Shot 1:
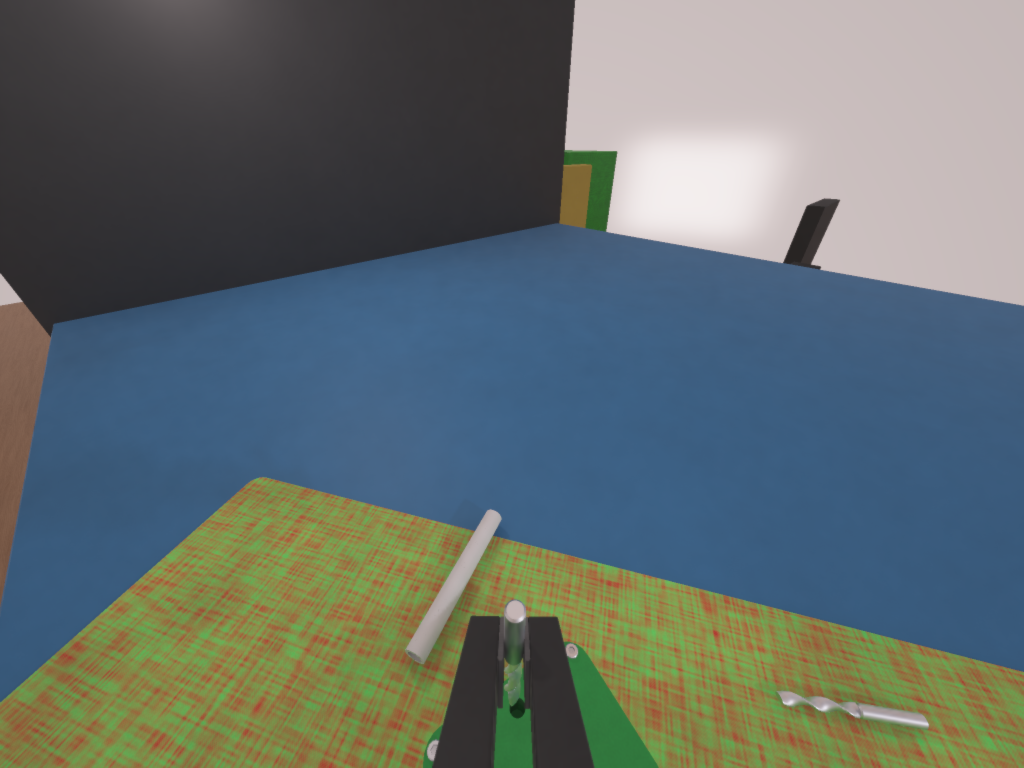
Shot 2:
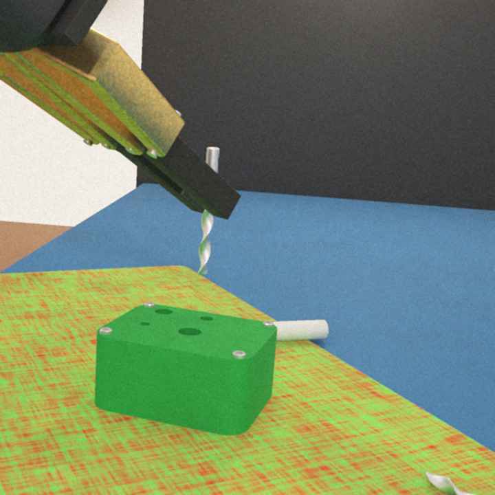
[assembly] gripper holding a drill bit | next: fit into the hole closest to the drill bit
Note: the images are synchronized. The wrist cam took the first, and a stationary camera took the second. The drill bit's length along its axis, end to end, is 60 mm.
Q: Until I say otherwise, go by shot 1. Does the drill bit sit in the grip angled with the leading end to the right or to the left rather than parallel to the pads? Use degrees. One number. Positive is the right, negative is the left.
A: -1

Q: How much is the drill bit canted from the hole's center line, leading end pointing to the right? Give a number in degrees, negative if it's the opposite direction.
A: -1

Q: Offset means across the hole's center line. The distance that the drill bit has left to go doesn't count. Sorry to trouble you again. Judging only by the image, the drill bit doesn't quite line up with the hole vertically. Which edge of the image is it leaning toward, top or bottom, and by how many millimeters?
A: Bottom, 2.5 mm

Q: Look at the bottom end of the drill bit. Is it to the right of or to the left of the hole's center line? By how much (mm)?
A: left, 2.1 mm

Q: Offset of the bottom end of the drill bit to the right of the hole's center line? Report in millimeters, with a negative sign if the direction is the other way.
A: -2.1

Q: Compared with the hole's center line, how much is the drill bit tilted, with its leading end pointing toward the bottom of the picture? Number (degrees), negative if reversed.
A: 1
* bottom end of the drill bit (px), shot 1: [512, 695]
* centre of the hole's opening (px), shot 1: [517, 707]
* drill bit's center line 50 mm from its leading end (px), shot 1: [514, 628]
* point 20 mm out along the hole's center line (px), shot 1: [517, 689]
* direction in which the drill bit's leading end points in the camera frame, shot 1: [-0.01, 0.84, 0.54]
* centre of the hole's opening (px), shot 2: [206, 318]
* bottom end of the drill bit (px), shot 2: [202, 273]
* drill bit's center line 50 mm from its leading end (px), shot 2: [211, 169]
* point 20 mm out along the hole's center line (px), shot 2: [209, 278]
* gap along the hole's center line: 22.5 mm
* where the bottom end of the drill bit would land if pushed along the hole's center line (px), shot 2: [199, 318]
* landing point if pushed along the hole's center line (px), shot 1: [511, 716]

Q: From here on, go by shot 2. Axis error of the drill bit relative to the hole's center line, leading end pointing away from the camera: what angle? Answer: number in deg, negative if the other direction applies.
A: 0
